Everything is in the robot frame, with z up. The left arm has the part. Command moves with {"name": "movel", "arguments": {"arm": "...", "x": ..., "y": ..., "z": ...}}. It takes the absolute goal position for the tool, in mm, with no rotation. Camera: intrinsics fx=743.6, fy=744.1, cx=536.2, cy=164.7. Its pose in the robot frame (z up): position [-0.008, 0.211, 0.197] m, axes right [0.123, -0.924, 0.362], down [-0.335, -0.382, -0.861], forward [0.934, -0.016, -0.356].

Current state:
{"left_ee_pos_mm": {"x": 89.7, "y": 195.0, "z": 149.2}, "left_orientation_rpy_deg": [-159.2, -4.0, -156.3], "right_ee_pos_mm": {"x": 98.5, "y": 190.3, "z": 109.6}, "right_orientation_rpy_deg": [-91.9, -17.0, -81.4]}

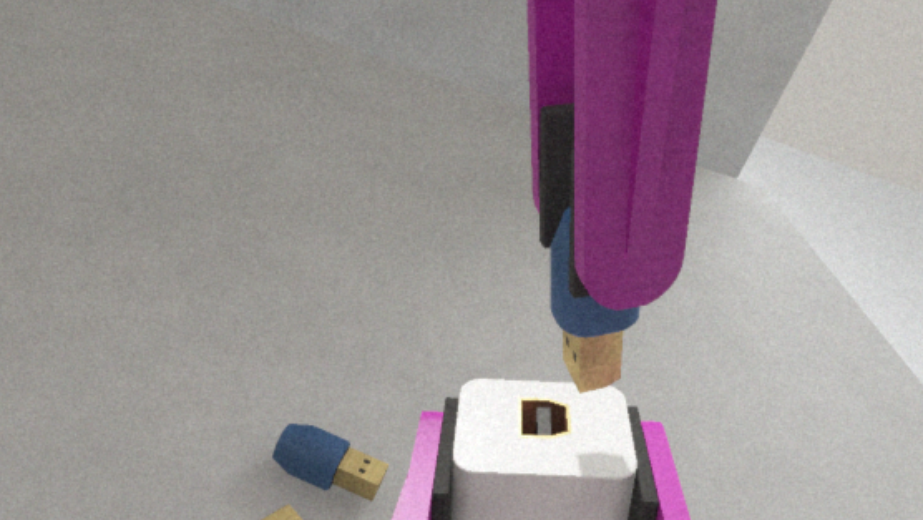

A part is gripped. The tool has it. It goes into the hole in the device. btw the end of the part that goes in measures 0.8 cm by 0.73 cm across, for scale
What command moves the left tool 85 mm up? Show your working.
Now at {"x": 89.7, "y": 195.0, "z": 149.2}
Move by {"x": 0.0, "y": 0.0, "z": 85.0}
x: 89.7 + 0.0 = 89.7
y: 195.0 + 0.0 = 195.0
z: 149.2 + 85.0 = 234.2
Final answer: {"name": "movel", "arguments": {"arm": "left", "x": 89.7, "y": 195.0, "z": 234.2}}
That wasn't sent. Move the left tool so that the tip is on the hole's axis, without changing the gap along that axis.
{"name": "movel", "arguments": {"arm": "left", "x": 88.8, "y": 201.6, "z": 147.2}}
